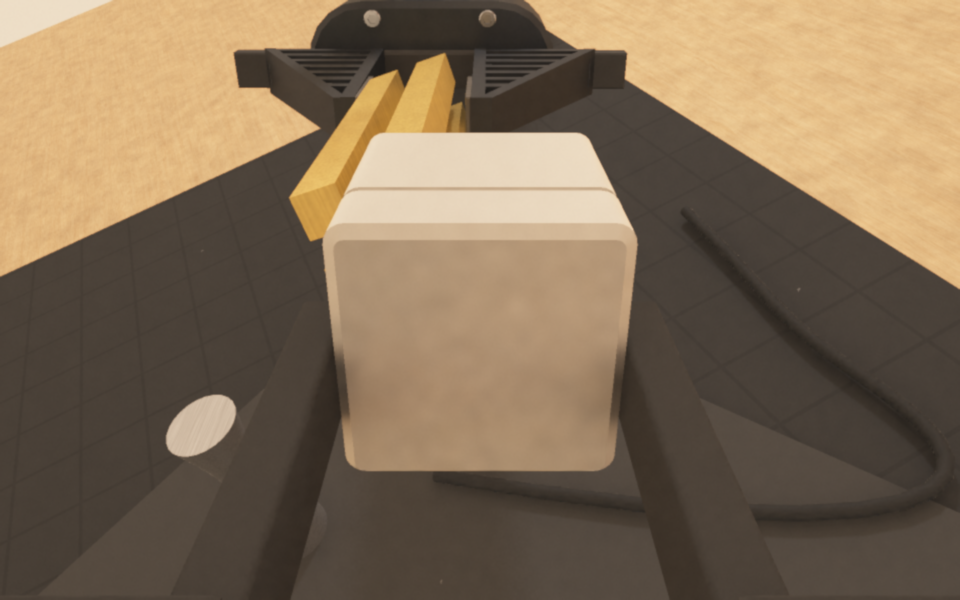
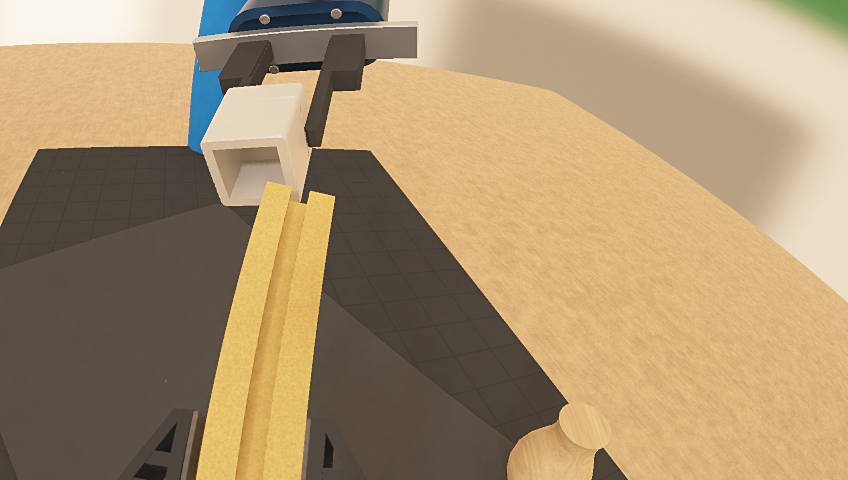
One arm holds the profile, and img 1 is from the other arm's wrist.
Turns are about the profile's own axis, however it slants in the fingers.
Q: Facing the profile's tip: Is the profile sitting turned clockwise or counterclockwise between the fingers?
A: counterclockwise
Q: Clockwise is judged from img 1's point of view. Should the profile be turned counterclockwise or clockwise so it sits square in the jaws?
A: clockwise
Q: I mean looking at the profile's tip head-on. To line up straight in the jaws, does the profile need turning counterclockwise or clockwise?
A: clockwise
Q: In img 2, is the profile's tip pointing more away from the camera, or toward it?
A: away
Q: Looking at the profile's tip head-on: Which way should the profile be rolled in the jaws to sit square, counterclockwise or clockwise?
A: clockwise
